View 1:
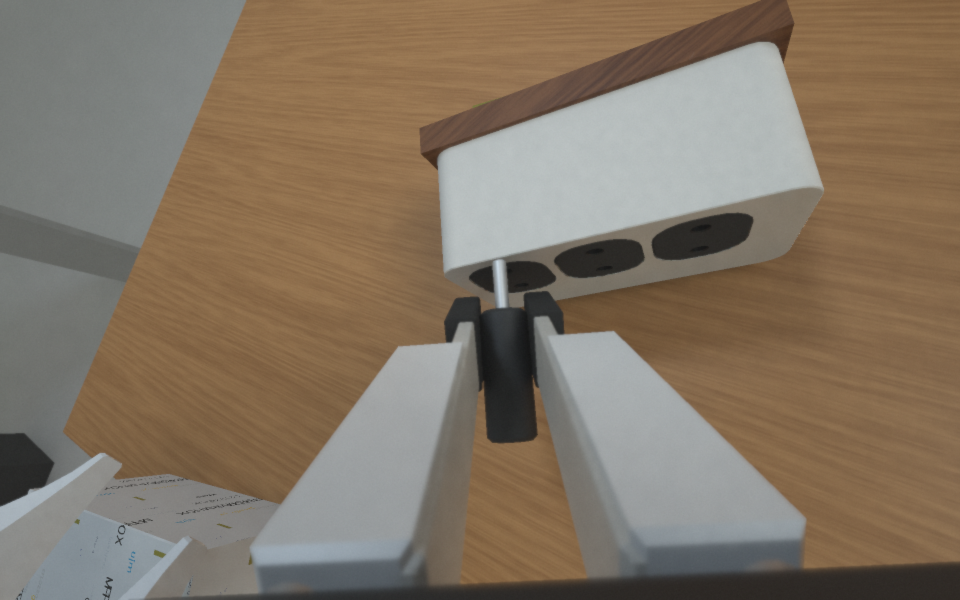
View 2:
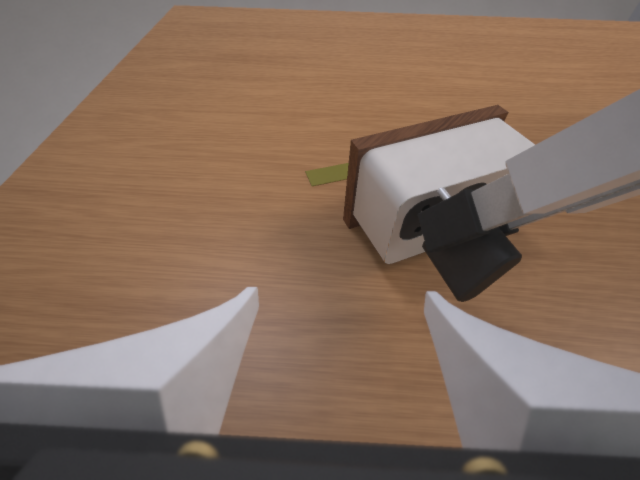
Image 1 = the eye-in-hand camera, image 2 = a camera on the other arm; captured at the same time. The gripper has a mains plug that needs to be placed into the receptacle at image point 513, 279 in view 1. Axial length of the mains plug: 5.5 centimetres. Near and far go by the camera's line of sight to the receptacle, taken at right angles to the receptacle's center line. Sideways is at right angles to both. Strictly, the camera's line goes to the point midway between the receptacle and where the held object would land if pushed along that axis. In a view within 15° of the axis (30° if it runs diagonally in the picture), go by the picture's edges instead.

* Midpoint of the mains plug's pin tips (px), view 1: (499, 269)
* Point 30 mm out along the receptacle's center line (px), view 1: (521, 359)
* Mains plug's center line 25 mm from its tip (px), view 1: (505, 342)
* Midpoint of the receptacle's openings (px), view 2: (421, 219)
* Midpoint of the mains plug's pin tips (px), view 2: (430, 201)
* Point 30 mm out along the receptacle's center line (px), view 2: (451, 255)
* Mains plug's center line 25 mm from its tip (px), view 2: (454, 234)
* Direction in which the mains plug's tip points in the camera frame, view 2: [-0.35, -0.77, 0.54]
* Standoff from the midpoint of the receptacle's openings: 0.9 mm
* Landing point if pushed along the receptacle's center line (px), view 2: (429, 200)
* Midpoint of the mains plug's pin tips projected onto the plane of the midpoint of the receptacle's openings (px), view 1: (499, 266)
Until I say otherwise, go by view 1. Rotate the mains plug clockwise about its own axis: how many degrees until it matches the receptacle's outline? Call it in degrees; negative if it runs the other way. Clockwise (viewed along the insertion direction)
-20
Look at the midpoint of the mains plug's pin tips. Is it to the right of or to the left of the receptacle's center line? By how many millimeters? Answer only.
4.6 mm left
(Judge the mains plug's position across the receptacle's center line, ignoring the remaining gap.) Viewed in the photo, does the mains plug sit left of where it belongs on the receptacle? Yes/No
Yes
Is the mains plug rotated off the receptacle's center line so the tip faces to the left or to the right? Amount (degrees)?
1° right
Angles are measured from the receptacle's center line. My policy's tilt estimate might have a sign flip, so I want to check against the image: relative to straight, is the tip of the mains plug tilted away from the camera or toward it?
The tip is tilted toward the camera.
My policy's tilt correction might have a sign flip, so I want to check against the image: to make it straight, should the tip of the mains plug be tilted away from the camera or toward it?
The tip should be tilted away from the camera.
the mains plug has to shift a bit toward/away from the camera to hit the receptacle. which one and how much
away, 14.9 mm
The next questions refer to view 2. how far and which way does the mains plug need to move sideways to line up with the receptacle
10.0 mm left
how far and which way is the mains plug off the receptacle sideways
10.0 mm right
